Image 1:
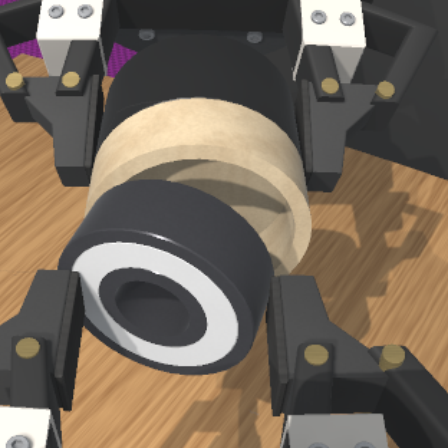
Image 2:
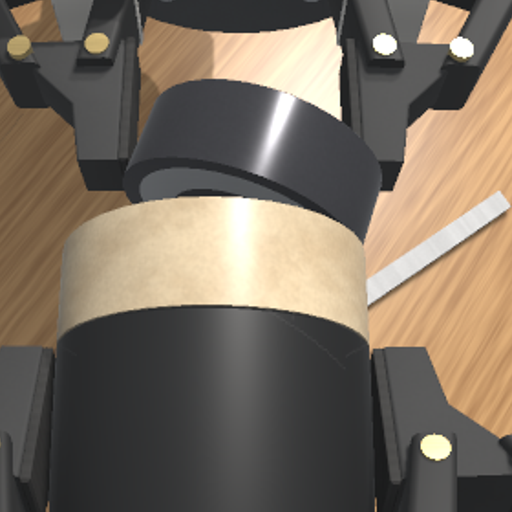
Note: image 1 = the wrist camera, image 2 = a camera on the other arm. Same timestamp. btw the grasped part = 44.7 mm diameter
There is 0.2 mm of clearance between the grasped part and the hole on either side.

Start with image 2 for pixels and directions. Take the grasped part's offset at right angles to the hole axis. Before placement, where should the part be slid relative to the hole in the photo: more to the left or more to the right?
It should be slid more to the left.

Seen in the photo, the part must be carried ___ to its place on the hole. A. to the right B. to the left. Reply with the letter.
B

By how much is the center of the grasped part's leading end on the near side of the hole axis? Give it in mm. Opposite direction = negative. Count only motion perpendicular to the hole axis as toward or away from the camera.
-0.3

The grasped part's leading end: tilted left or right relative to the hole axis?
Left

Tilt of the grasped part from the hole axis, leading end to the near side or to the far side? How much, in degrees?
1° to the far side

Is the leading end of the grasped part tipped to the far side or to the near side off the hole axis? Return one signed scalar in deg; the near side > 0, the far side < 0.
-1
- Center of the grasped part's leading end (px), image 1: (177, 258)
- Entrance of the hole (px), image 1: (197, 234)
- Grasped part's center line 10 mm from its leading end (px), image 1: (161, 290)
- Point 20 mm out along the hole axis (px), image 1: (196, 301)
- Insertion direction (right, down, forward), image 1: [0.00, -0.72, 0.70]
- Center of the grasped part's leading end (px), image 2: (238, 223)
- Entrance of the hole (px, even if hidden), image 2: (213, 261)
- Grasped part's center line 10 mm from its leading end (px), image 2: (256, 175)
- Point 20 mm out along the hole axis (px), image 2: (215, 160)
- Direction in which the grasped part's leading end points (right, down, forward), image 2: [-0.32, 0.90, -0.29]
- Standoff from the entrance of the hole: 7.4 mm
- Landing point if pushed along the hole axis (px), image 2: (238, 262)
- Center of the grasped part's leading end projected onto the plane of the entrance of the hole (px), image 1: (178, 235)

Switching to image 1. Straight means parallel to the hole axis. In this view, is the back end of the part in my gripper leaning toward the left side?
Yes

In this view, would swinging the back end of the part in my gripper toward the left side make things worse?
Yes

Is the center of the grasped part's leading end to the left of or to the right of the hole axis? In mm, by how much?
4.4 mm left
